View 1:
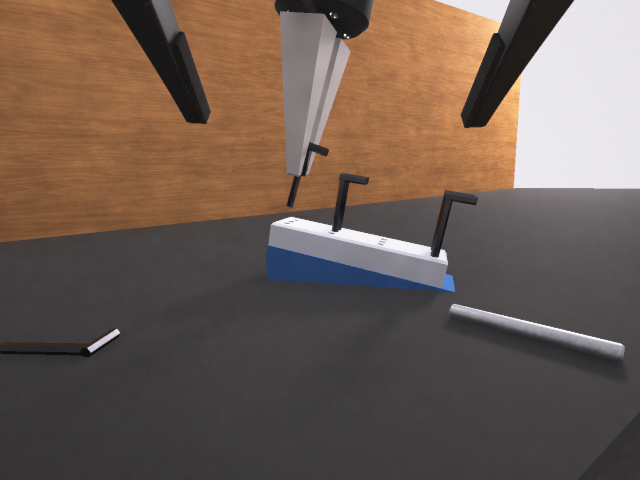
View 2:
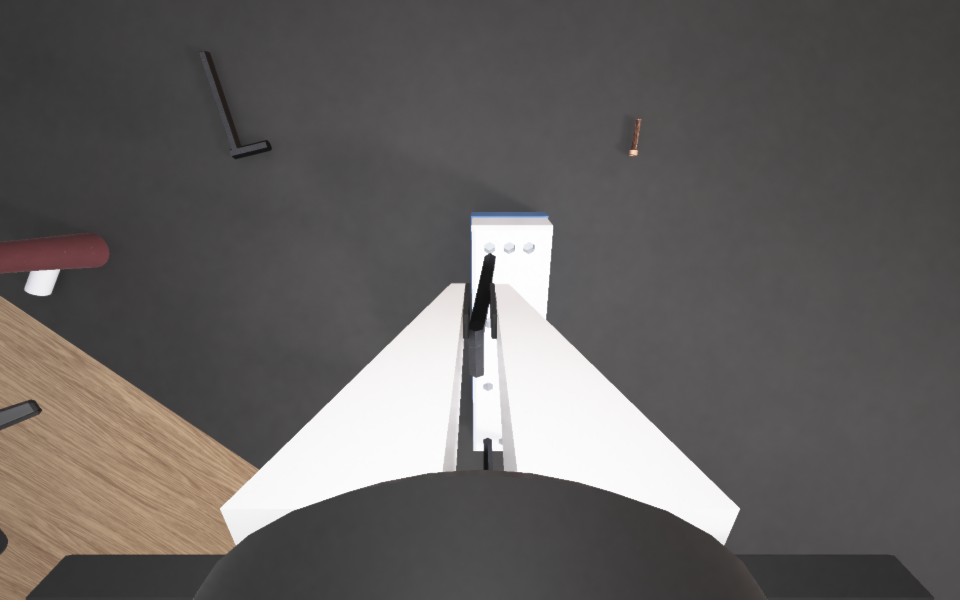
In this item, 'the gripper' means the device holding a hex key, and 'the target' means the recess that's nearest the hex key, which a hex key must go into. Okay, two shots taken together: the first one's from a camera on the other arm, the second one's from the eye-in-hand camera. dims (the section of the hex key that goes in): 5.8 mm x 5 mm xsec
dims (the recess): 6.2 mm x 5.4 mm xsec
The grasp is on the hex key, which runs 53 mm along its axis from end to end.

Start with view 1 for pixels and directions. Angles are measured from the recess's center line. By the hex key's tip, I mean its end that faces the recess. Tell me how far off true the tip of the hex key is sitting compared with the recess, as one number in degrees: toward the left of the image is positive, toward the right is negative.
7°
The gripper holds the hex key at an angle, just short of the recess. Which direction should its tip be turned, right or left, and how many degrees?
Right, 7 degrees
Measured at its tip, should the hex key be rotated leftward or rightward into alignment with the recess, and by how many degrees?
Rightward, 7°
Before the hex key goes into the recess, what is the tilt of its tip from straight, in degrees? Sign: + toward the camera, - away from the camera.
-10°
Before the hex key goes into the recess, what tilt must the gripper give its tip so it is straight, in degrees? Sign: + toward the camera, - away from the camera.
+10°
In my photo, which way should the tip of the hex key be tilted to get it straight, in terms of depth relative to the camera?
Toward the camera
